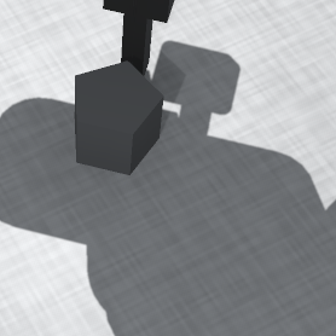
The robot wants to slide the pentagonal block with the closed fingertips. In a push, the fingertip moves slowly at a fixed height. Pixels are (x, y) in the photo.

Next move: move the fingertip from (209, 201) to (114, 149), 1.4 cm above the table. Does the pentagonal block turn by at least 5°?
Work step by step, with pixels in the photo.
In the photo, it goes mostly left.
The center of mass is at (114, 118). Projected to the push's height, it's at (113, 124).
The push's line passes below the center of mass.
Pushing left, below the center of mass, turns it clockwise.
Answer: Yes
